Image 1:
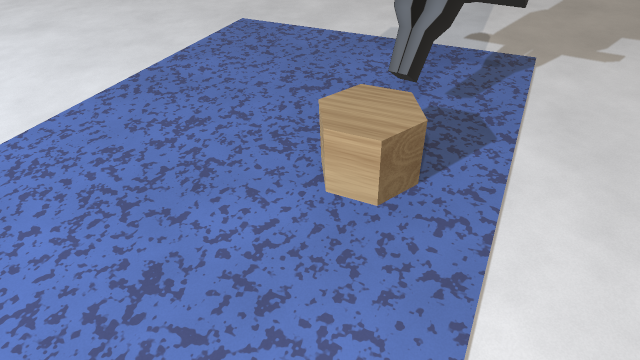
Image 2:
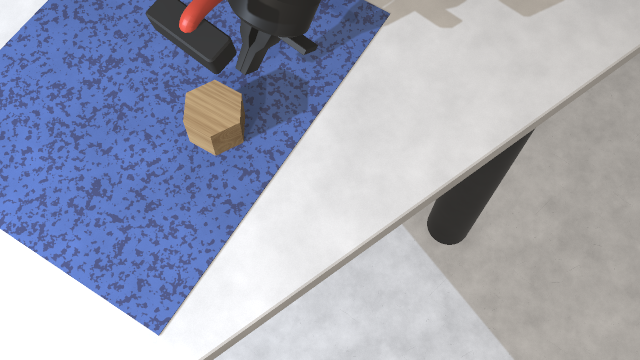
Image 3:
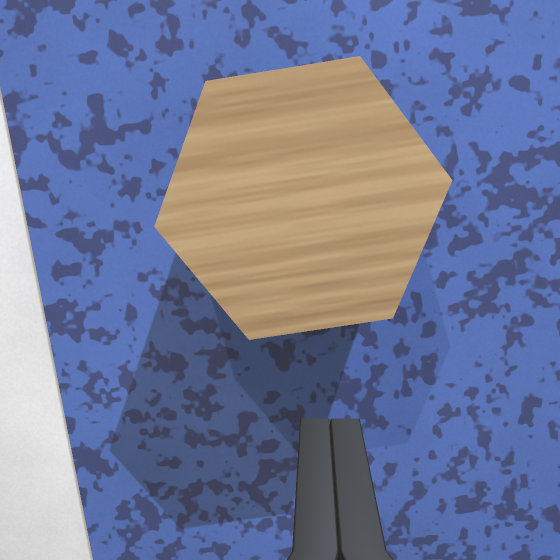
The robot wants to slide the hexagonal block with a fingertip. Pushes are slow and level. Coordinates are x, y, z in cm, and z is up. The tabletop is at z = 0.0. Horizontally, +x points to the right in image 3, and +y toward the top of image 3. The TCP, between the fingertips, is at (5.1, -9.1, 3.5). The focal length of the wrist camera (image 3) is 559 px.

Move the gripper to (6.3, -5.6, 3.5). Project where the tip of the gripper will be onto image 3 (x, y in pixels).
(387, 281)

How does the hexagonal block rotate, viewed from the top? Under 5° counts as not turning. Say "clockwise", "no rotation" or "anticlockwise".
anticlockwise

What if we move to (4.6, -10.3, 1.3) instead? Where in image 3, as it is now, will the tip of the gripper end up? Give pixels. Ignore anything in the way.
(298, 450)

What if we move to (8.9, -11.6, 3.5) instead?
(498, 551)

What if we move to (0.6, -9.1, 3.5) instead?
(117, 443)

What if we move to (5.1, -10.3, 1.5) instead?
(319, 454)

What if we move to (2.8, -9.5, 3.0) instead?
(223, 452)

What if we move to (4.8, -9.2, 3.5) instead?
(315, 451)

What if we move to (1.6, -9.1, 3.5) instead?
(163, 443)
